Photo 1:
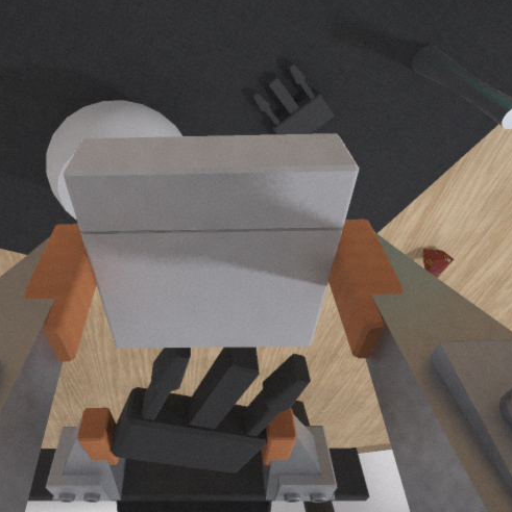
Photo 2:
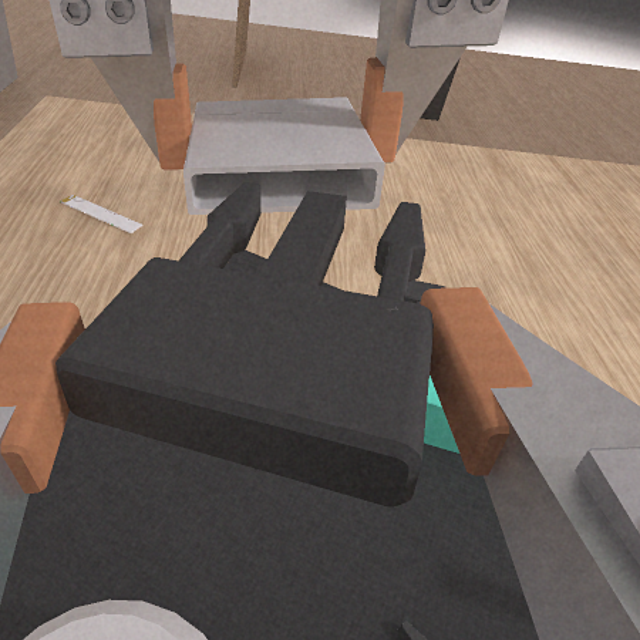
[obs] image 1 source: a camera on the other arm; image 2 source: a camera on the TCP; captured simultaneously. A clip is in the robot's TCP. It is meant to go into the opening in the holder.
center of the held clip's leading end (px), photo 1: x=244, y=355
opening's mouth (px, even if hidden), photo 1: x=212, y=325
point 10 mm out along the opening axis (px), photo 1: x=213, y=351
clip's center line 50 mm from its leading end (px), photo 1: x=179, y=445
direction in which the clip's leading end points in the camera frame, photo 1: [0.33, -0.76, -0.57]
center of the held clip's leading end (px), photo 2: x=326, y=209
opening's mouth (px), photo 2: x=283, y=189
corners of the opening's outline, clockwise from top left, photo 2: x=190, y=174, x=378, y=168, x=373, y=203, x=193, y=209
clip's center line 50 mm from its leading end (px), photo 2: x=224, y=418
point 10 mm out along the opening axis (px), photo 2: x=288, y=214
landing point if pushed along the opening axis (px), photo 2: x=319, y=183
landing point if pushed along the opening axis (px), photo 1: x=246, y=328

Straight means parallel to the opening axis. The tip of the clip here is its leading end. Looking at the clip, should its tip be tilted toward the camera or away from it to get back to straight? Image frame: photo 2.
toward

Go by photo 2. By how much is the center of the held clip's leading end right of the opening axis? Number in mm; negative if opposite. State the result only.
6.9

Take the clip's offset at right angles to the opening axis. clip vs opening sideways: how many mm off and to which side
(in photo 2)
6.9 mm, right

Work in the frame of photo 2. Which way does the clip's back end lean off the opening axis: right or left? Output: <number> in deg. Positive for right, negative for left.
-20

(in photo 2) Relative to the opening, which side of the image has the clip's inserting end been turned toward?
Right

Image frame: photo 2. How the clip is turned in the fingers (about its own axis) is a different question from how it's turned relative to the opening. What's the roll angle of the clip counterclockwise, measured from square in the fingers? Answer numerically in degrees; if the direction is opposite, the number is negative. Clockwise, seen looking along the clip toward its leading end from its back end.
0

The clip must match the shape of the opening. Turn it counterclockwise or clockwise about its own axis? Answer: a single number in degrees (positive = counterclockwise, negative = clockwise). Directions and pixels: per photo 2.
0
